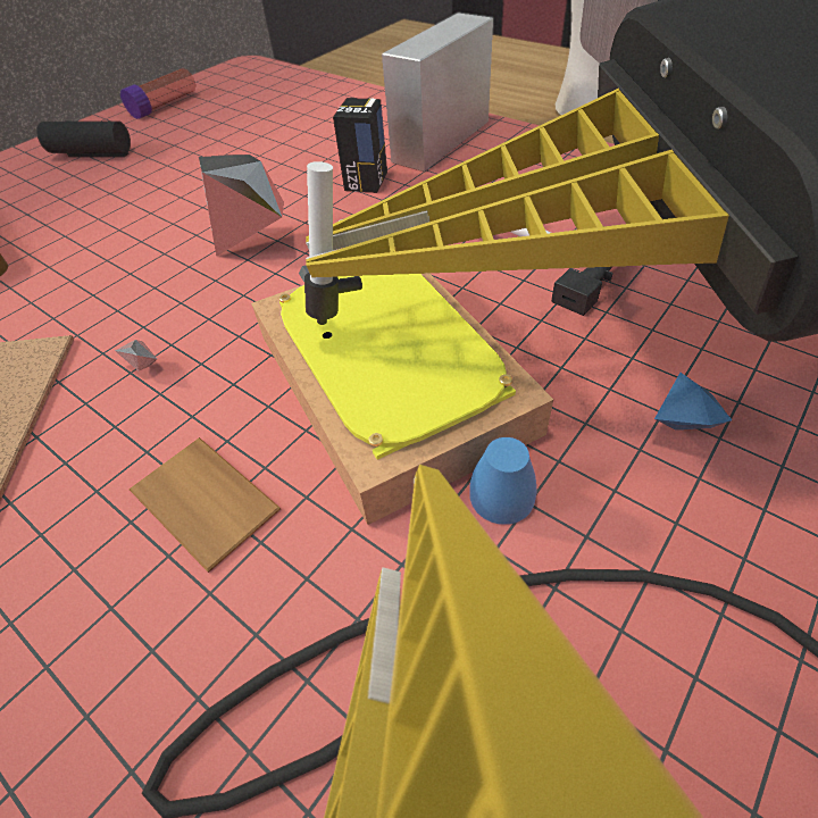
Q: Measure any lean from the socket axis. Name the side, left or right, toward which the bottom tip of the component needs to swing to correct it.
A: right
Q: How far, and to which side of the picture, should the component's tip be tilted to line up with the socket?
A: 10.1° to the right
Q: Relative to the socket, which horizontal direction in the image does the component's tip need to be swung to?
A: Right
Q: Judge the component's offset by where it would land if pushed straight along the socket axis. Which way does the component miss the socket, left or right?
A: left
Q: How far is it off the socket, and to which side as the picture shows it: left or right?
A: 1 mm to the left
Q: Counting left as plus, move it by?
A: -1 mm
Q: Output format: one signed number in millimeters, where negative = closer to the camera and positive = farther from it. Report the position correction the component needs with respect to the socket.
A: 5
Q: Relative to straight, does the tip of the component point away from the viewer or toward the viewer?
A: toward
